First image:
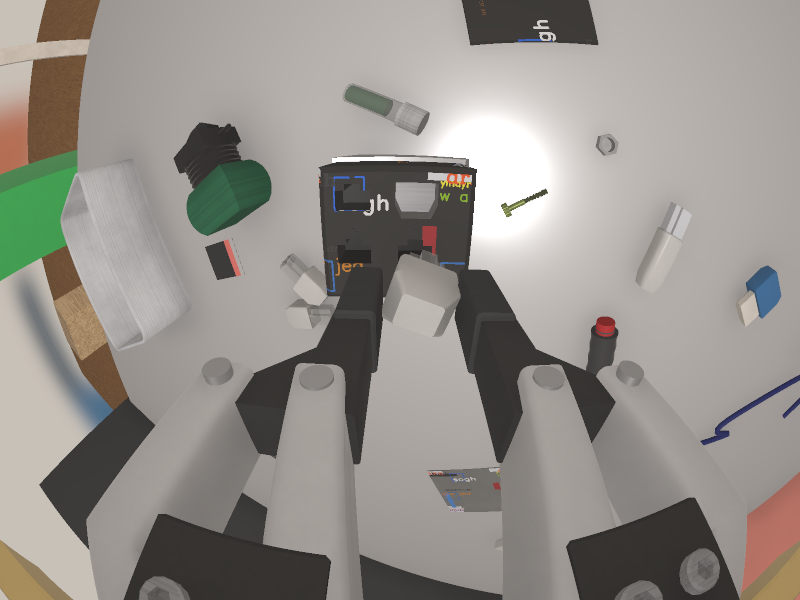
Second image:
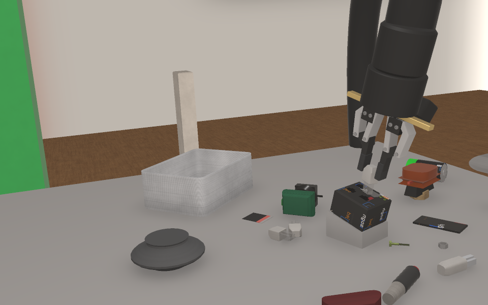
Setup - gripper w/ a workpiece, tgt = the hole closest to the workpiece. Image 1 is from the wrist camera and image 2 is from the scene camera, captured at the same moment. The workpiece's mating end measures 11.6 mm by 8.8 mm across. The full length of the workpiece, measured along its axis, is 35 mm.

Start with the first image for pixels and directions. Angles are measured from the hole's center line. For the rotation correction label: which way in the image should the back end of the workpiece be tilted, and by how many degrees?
Right, 5°
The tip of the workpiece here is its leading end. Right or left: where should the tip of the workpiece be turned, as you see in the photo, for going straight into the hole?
left
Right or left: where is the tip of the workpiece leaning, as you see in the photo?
right
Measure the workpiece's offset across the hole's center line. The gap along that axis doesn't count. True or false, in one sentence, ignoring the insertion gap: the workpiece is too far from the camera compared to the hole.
True, it is too far from the camera.
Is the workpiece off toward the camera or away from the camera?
away from the camera
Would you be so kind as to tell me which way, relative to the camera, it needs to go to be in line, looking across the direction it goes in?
Toward the camera
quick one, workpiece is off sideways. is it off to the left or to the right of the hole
to the right
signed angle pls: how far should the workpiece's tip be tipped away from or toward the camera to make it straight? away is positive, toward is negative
-4°
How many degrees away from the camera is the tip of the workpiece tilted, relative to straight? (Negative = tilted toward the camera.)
4°
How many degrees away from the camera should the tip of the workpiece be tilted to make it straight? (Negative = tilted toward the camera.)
-4°
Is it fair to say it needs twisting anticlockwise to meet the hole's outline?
Yes
